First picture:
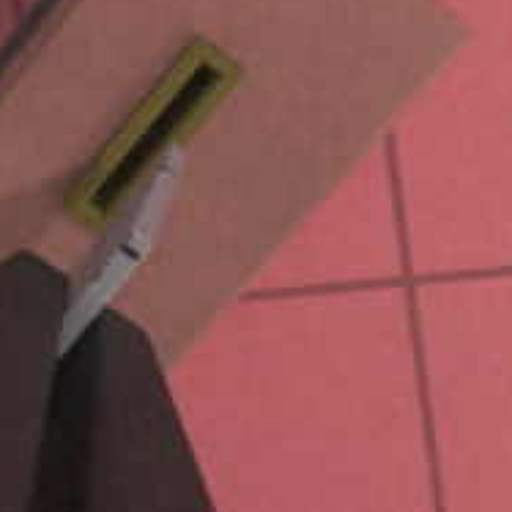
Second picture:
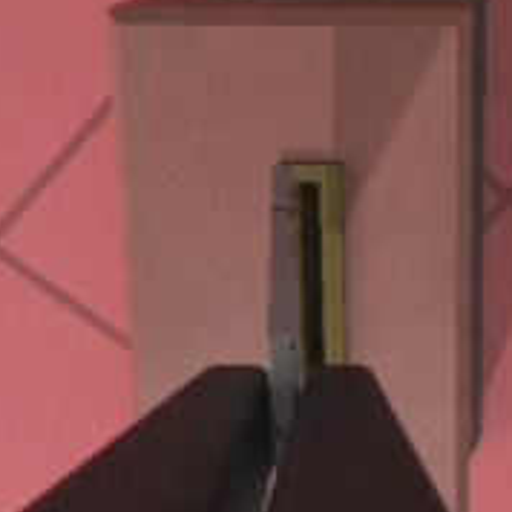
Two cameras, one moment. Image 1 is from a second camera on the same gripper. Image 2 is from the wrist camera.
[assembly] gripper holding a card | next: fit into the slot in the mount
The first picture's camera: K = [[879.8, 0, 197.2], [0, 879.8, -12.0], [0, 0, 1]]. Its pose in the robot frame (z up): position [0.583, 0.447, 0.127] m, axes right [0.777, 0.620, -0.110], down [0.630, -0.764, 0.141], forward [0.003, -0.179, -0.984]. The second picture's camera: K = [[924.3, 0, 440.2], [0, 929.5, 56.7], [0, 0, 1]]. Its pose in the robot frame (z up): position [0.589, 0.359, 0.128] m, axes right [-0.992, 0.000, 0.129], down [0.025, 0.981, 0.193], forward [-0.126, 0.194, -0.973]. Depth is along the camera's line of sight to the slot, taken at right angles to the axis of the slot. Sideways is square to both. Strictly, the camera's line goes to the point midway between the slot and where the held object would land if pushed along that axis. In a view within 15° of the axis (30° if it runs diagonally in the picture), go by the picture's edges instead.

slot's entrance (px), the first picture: [150, 141]
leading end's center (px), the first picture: [116, 225]
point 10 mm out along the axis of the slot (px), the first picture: [146, 176]
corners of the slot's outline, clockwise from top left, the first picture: [201, 64], [217, 76], [100, 215], [85, 204]
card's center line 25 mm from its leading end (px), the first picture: [69, 314]
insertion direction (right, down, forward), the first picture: [-0.01, -0.23, 0.97]
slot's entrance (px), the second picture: [311, 279]
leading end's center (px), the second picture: [286, 266]
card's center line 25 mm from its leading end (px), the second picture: [287, 414]
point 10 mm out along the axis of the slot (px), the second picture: [297, 318]
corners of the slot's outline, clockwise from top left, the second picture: [298, 184], [319, 184], [324, 371], [304, 370]
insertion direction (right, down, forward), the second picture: [0.02, -0.19, 0.98]
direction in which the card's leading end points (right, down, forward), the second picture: [-0.16, -0.29, 0.94]
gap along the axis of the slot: 11.1 mm
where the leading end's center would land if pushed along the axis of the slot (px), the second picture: [303, 228]
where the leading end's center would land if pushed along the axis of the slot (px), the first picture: [123, 183]

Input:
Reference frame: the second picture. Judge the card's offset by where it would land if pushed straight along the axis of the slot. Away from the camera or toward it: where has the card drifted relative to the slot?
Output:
Toward it

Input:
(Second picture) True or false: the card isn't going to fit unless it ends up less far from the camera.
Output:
False

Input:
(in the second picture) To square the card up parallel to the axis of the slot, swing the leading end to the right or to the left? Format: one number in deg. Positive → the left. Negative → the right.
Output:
-11.7

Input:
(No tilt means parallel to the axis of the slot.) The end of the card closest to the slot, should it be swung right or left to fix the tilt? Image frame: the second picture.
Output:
It should be swung right.

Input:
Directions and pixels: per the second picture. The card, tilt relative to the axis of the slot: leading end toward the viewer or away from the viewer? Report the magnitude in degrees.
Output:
toward, 1.4°

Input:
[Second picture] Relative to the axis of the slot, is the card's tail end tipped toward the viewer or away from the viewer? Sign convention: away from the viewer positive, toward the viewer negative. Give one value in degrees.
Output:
1.4

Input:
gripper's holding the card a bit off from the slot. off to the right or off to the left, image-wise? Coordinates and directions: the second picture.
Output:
to the left

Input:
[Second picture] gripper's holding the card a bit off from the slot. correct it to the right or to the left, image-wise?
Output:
to the right
